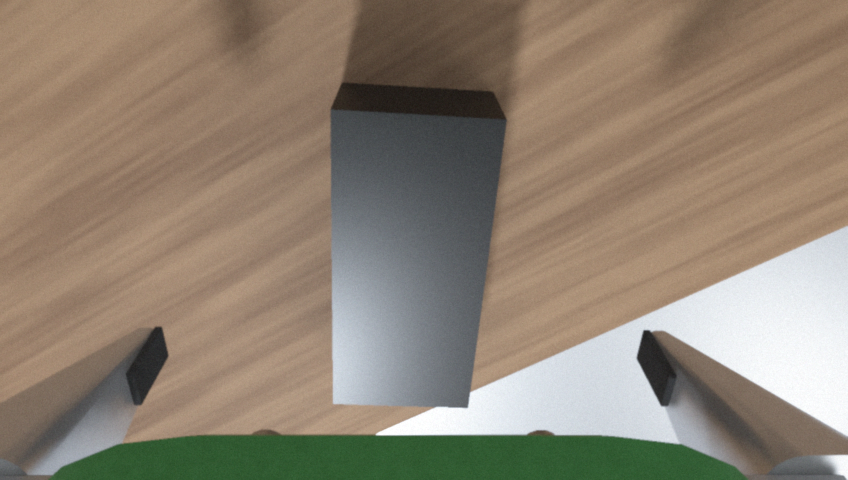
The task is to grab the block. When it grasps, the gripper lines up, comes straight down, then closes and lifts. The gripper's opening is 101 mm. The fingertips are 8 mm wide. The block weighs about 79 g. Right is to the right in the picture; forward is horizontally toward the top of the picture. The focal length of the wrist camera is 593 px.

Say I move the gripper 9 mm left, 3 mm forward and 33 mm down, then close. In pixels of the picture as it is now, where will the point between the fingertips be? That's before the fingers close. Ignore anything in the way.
[372, 253]

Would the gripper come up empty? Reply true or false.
false
